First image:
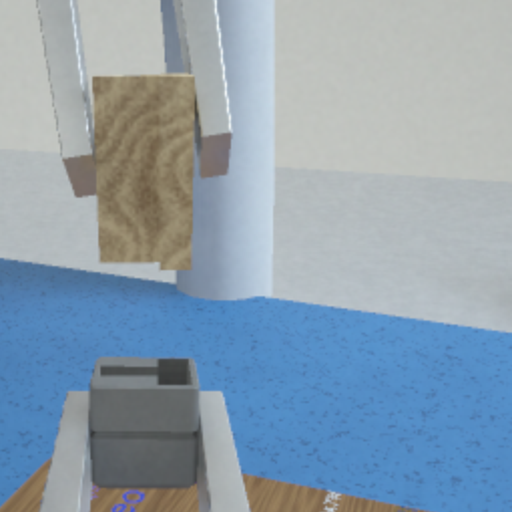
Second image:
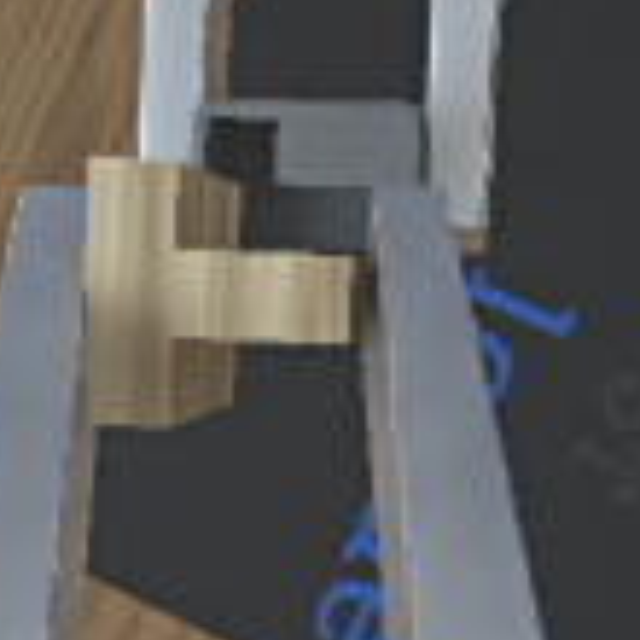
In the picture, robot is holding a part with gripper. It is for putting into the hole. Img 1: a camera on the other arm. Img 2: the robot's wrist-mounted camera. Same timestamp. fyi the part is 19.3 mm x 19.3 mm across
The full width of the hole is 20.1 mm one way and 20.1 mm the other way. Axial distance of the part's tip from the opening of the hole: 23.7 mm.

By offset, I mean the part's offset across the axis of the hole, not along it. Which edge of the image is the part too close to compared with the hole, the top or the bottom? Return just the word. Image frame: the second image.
bottom
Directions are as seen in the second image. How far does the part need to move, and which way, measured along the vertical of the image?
5 mm toward the top
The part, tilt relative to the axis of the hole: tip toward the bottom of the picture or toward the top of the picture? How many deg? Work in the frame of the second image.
down, 6 deg
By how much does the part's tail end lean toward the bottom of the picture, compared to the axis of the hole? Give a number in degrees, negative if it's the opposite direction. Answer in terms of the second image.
-6
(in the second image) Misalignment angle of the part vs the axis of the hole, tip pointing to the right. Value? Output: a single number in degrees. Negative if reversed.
-1
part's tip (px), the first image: (144, 258)
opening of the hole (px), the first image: (144, 371)
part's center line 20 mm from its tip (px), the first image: (143, 161)
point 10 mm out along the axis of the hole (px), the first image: (145, 326)
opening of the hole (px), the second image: (303, 220)
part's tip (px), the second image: (272, 295)
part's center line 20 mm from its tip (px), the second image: (243, 295)
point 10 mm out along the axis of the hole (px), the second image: (290, 227)
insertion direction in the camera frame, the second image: [0.15, -0.10, 0.98]
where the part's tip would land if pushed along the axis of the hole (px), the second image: (303, 271)
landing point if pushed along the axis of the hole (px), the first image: (144, 364)
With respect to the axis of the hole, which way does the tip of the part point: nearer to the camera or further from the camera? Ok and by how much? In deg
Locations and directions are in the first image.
further, 6 deg
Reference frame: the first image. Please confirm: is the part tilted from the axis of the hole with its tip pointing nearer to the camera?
no
